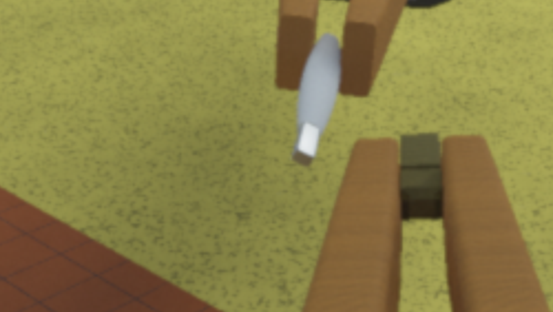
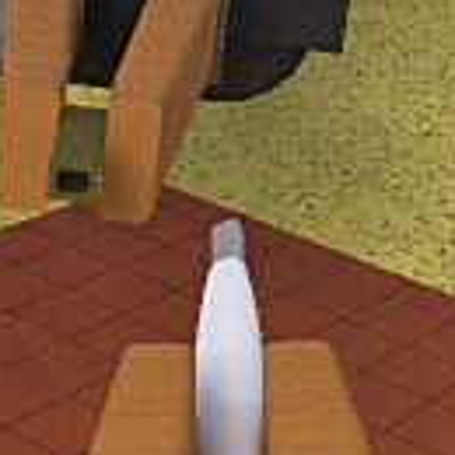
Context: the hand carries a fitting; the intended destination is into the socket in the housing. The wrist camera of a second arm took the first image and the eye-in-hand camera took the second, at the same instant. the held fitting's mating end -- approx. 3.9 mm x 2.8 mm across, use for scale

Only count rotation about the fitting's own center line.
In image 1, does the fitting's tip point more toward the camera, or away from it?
Toward

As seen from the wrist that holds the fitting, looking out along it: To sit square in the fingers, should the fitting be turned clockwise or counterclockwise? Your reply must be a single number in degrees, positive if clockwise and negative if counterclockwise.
23

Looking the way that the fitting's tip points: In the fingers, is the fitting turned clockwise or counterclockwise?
Counterclockwise
